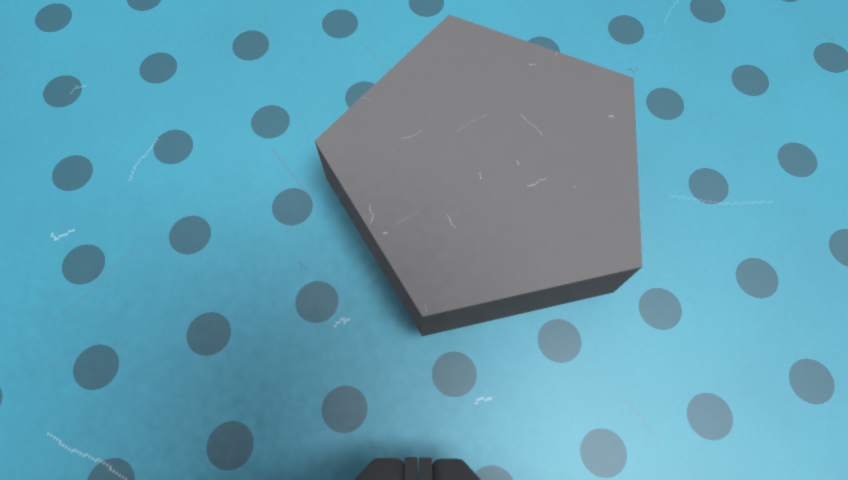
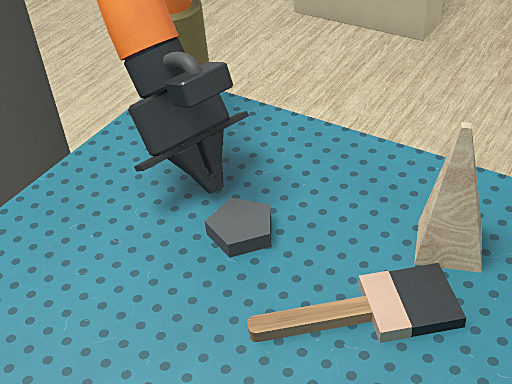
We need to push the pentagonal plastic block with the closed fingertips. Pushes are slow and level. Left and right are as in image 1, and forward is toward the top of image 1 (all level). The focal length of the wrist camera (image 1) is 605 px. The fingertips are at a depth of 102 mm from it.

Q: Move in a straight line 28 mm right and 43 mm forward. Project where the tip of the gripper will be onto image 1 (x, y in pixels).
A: (564, 238)

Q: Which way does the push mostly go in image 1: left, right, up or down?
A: up

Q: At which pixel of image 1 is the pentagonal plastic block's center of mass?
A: (487, 174)

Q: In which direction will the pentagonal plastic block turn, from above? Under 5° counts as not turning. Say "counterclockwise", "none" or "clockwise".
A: counterclockwise
